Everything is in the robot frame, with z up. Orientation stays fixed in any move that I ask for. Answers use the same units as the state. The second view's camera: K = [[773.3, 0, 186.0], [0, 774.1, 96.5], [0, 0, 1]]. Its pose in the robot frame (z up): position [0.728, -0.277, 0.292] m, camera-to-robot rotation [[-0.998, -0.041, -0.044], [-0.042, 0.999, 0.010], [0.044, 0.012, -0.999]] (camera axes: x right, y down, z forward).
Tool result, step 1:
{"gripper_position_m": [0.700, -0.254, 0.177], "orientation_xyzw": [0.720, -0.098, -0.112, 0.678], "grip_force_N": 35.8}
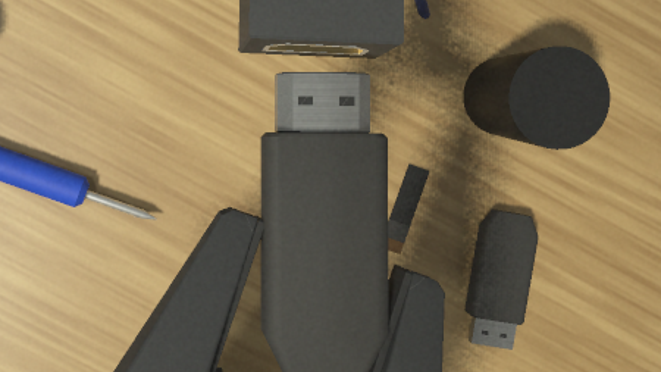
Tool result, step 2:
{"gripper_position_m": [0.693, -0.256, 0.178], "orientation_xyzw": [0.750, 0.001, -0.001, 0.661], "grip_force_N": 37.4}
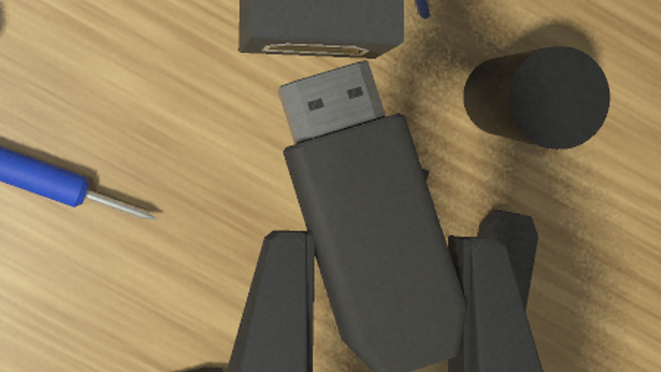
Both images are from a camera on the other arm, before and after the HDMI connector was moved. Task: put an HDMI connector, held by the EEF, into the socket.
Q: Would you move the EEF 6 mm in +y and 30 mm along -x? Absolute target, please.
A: [0.663, -0.250, 0.178]
